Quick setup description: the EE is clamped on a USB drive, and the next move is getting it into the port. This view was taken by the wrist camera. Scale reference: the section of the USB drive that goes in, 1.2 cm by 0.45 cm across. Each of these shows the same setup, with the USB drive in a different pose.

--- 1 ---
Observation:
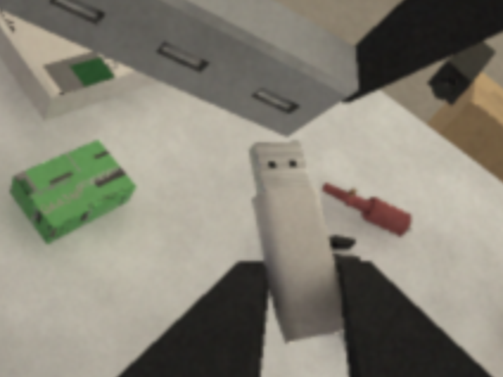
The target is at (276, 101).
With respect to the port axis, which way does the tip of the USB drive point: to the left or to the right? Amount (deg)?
13° left

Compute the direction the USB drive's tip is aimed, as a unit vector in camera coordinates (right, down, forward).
[-0.21, -0.90, 0.38]

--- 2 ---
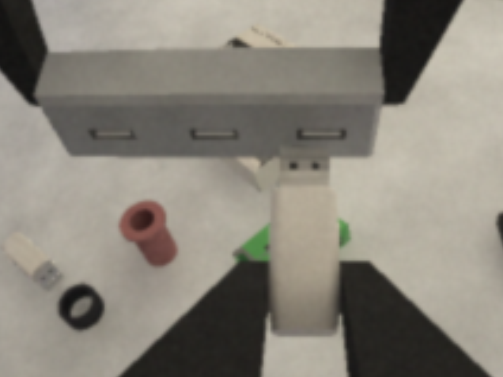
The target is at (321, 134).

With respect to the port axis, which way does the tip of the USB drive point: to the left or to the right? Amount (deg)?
0°

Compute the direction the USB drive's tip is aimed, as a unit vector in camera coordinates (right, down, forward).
[0.00, -0.83, 0.56]

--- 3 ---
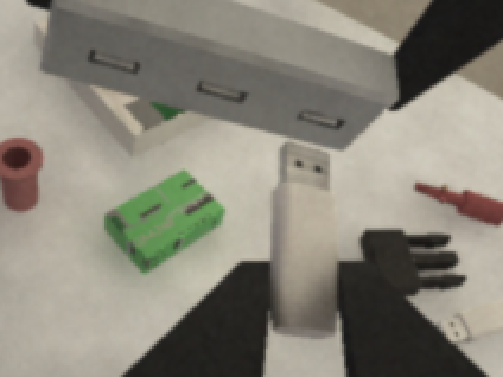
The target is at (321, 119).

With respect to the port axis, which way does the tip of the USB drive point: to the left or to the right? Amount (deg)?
0°

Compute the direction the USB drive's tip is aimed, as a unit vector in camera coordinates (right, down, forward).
[0.00, -0.83, 0.56]

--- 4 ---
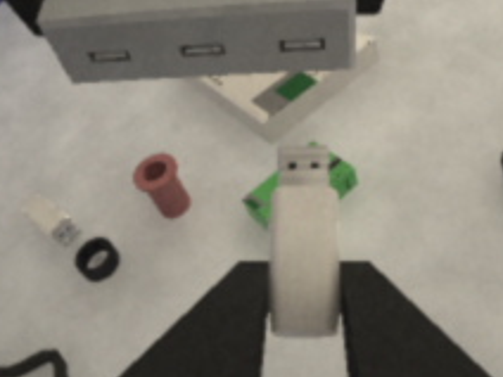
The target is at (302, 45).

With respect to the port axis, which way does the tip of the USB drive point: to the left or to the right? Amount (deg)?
0°

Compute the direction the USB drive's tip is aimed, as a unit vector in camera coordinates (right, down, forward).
[0.00, -0.84, 0.54]

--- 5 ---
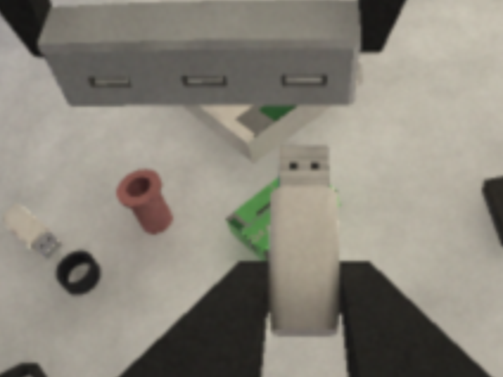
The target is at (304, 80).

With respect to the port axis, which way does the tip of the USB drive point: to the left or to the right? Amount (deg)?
0°

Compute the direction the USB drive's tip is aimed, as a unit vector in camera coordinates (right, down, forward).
[0.00, -0.83, 0.56]

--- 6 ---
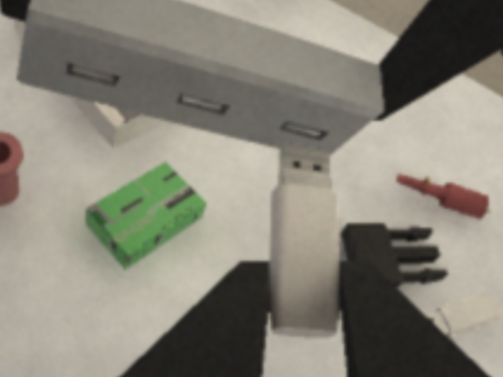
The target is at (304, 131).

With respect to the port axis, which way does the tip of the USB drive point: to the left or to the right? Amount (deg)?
0°

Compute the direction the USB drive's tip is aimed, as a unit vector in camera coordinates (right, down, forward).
[0.00, -0.83, 0.56]

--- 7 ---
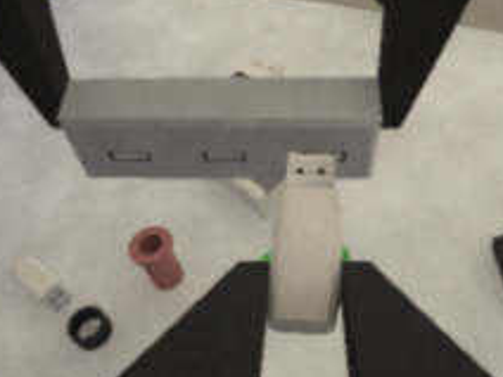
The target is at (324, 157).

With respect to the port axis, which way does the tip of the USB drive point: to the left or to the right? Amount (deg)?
3° right

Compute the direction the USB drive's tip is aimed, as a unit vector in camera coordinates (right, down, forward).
[0.05, -0.74, 0.67]

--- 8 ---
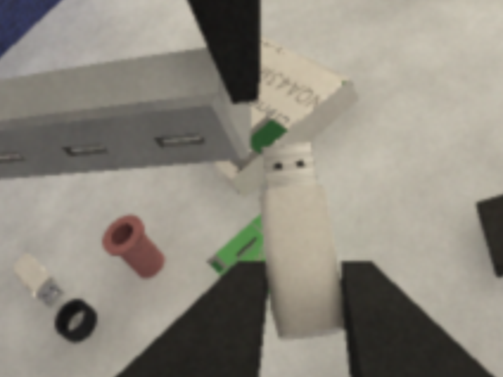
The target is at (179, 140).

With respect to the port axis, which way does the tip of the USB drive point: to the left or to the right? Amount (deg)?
8° left

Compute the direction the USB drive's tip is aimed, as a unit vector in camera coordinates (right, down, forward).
[-0.13, -0.86, 0.50]
